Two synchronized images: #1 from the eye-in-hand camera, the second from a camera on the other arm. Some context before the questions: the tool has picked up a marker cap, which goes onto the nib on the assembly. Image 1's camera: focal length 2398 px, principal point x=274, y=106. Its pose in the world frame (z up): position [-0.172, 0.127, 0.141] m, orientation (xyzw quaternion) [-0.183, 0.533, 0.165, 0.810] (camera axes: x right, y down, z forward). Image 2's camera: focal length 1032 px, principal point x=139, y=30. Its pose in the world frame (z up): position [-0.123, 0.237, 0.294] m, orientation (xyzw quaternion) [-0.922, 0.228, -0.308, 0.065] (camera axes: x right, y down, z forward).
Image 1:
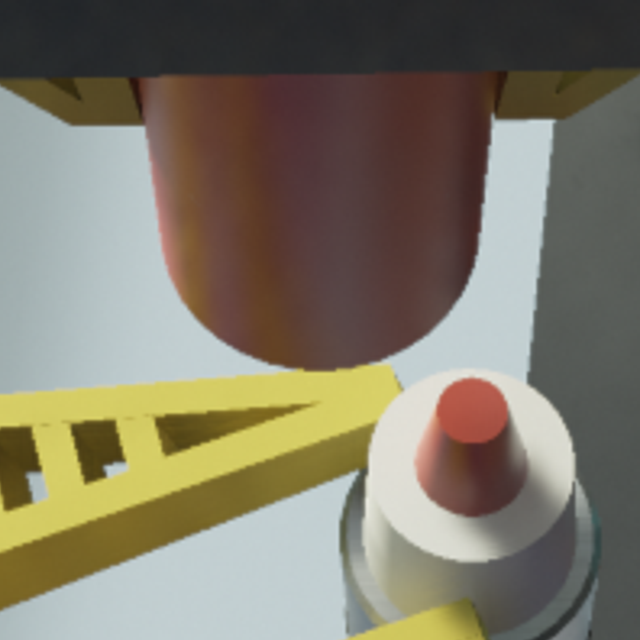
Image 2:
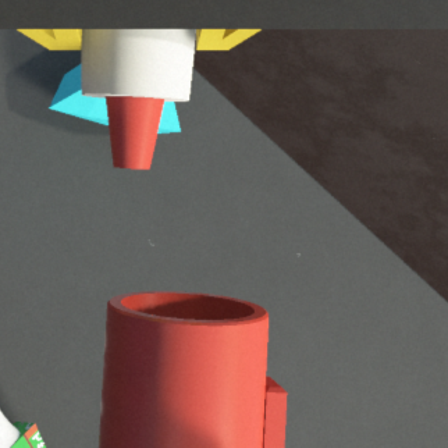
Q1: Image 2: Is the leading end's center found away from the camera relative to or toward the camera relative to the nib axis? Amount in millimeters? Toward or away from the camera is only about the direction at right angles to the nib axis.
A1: 7 mm toward

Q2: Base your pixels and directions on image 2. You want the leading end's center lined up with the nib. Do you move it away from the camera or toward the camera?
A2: away

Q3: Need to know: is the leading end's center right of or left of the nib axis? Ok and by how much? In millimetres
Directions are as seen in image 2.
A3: 8 mm right

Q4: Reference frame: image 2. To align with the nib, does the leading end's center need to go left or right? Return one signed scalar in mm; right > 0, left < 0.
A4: -8

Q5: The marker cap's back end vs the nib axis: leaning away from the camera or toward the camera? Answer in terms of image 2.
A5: away

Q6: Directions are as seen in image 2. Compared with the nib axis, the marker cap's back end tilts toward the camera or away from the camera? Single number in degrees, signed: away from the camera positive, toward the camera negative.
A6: 2

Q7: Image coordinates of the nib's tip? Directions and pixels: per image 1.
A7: x=472, y=410

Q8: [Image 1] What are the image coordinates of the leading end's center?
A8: x=320, y=227

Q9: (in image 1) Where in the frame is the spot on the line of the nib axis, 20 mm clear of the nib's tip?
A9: x=475, y=271

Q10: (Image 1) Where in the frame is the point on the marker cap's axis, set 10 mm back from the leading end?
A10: x=318, y=145

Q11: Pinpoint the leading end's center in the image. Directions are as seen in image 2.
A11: x=187, y=305

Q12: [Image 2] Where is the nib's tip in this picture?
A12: x=131, y=168

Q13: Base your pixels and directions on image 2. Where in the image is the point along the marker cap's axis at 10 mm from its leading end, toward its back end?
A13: x=183, y=391

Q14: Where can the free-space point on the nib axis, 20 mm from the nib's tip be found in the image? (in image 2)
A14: x=123, y=328

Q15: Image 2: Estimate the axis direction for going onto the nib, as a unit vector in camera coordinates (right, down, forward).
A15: [0.05, -0.99, 0.11]

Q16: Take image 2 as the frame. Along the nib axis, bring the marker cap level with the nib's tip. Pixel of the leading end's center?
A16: x=193, y=172

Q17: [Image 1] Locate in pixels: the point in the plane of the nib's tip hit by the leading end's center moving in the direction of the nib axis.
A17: x=331, y=338

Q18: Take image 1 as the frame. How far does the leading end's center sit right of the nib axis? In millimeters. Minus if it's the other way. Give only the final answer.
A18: -9

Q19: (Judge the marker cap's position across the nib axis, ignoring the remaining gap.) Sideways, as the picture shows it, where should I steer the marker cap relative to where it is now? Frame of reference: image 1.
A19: Further right
